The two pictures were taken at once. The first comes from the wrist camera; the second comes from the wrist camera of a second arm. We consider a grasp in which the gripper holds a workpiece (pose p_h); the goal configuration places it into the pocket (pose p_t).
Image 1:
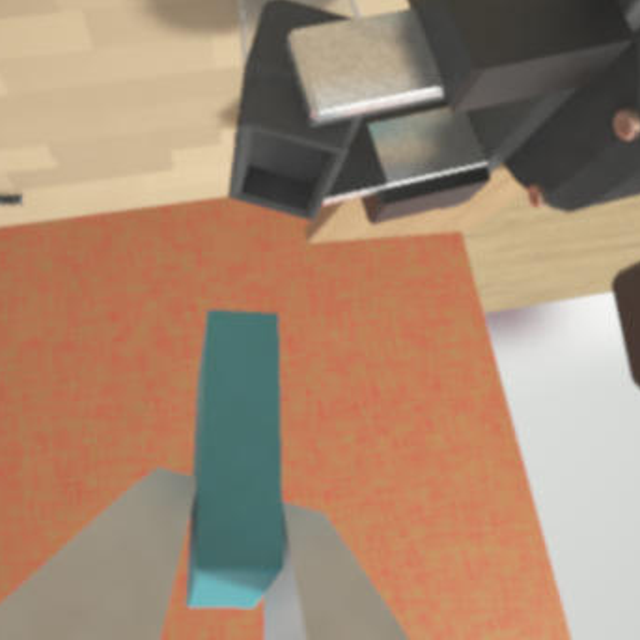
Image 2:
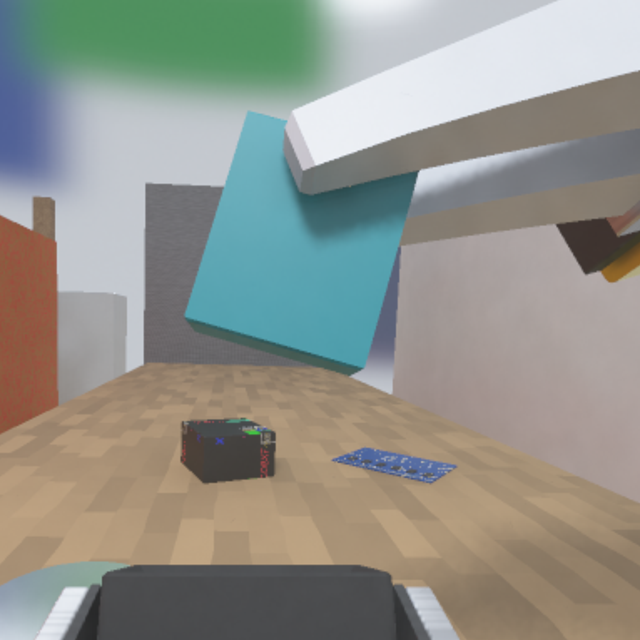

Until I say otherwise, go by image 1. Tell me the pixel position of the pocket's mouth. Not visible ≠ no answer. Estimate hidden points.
(280, 178)
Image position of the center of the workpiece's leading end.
(234, 350)
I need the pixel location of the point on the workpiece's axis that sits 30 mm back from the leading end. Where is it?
(230, 565)
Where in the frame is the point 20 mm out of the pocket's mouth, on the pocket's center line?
(250, 287)
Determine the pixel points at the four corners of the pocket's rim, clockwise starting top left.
(249, 132), (331, 154), (304, 215), (238, 197)
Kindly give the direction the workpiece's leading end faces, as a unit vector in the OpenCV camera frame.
[-0.01, -0.80, 0.60]
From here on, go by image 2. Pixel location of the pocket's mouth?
(247, 568)
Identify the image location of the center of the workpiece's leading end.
(272, 349)
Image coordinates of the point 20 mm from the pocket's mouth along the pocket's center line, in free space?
(247, 421)
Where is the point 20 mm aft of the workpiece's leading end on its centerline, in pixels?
(307, 227)
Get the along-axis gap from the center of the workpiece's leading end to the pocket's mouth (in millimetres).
31.1 mm
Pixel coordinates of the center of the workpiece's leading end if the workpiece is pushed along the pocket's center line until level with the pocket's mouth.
(275, 568)
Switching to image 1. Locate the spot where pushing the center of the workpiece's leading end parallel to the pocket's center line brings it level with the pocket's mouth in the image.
(283, 170)
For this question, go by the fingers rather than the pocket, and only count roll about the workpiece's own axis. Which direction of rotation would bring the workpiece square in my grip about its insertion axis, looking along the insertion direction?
Clockwise
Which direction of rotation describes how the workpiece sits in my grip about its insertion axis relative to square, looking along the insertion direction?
Counterclockwise
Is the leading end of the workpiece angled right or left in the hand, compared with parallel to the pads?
Left
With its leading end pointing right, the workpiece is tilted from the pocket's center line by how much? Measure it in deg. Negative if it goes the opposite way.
-13
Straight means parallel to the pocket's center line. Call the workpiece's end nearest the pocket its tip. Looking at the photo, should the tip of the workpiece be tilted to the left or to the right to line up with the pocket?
To the right.
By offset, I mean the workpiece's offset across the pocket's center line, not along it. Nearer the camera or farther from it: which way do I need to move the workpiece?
Farther from it.
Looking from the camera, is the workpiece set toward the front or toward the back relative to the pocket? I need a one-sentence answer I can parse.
It is set toward the front.
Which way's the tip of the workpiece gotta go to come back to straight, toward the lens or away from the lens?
Toward
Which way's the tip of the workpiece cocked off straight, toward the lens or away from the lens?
Away
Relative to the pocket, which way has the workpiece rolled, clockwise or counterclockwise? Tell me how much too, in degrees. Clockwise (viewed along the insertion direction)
0°
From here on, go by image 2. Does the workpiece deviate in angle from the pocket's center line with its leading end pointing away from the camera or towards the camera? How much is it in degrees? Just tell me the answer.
Away, 13°
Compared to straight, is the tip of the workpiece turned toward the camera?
No
